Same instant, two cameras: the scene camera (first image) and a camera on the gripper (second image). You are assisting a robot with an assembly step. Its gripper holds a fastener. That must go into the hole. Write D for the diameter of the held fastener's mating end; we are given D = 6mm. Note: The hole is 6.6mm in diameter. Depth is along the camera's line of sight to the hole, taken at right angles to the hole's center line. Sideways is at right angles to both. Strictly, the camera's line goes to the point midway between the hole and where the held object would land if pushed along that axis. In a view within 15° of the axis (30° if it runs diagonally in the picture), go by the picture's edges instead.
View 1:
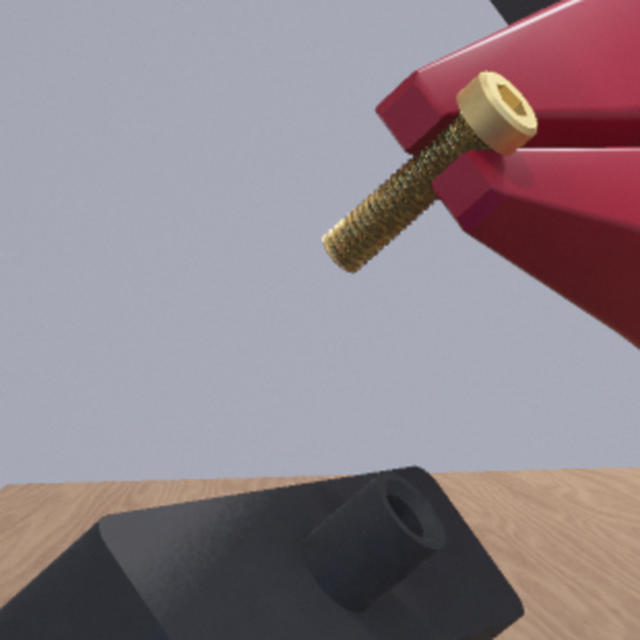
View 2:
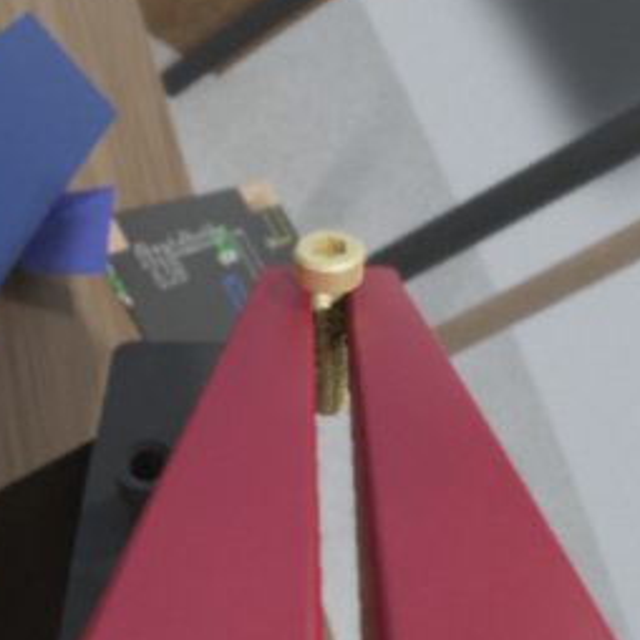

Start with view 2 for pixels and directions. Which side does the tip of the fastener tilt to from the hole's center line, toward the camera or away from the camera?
toward
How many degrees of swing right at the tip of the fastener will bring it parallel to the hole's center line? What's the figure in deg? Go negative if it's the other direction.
-1
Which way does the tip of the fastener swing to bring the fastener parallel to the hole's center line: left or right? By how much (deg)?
1 deg left
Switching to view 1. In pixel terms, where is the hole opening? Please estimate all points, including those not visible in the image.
(411, 510)
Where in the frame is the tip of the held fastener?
(339, 254)
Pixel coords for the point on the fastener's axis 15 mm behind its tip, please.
(427, 176)
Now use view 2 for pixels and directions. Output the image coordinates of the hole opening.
(146, 461)
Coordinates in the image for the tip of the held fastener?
(328, 403)
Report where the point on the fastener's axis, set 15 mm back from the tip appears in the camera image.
(328, 328)
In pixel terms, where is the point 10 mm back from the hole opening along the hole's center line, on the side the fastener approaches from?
(139, 421)
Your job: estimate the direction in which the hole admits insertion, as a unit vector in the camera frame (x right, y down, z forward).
[0.00, 0.73, 0.68]
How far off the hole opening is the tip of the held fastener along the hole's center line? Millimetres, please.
12.5 mm
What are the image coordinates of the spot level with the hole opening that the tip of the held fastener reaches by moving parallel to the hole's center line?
(325, 453)
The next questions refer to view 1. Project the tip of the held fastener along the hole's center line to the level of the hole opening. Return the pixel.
(268, 319)
